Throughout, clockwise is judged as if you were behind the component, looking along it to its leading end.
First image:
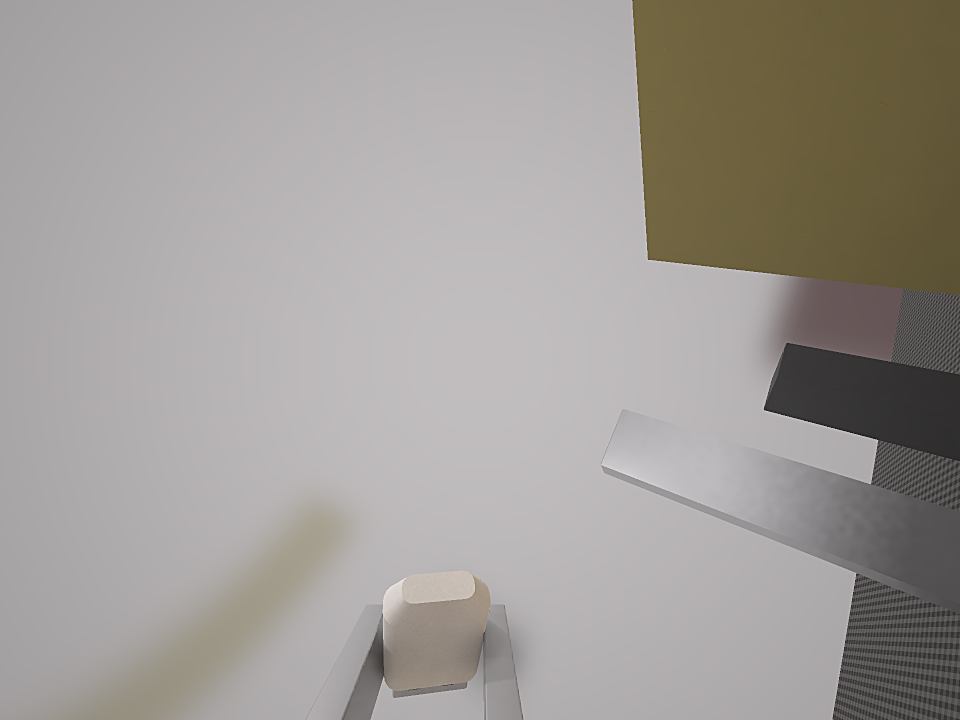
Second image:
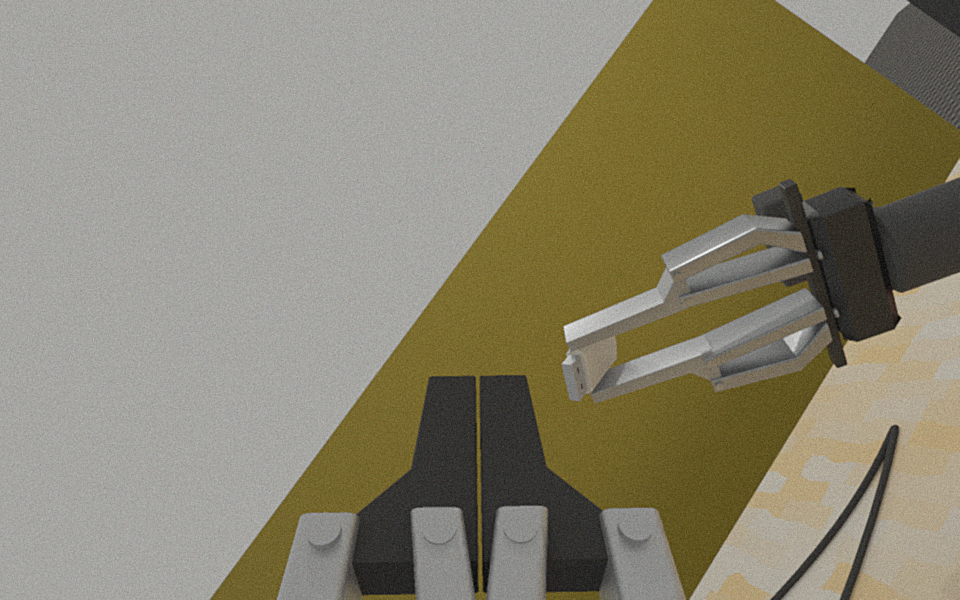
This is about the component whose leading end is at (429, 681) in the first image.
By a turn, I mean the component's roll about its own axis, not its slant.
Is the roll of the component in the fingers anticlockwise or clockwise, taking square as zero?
Anticlockwise
